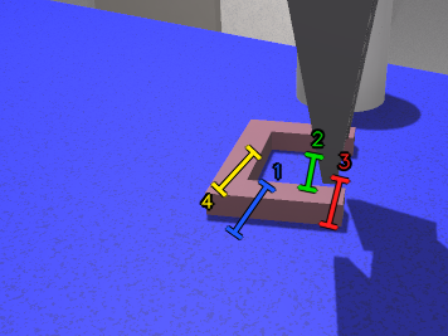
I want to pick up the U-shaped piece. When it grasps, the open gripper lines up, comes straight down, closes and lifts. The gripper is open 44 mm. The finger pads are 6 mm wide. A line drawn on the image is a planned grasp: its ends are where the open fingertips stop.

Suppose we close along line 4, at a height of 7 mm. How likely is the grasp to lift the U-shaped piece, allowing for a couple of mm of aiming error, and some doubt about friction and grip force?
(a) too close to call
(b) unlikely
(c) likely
b
